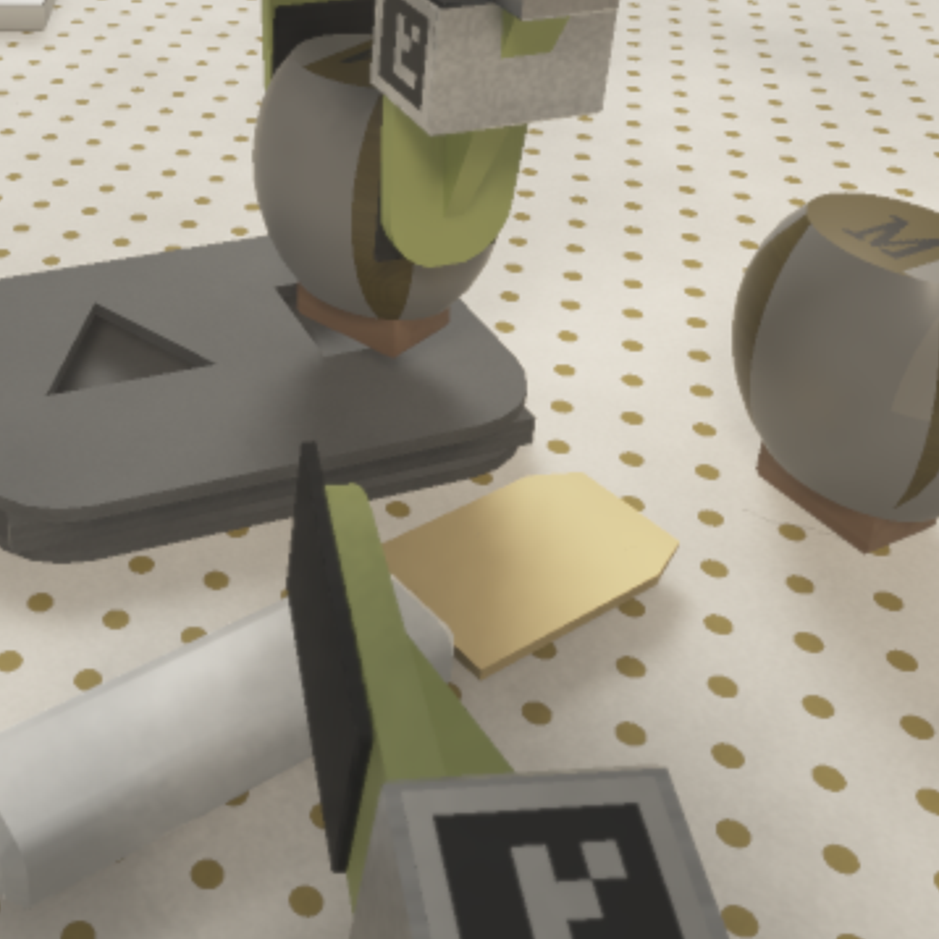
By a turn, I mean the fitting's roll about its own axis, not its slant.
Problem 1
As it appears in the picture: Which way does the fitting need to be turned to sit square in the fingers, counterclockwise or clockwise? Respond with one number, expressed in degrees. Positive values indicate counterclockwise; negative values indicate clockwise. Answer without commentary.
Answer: -25
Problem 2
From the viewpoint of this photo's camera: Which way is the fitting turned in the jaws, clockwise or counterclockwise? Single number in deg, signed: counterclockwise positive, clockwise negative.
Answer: 25
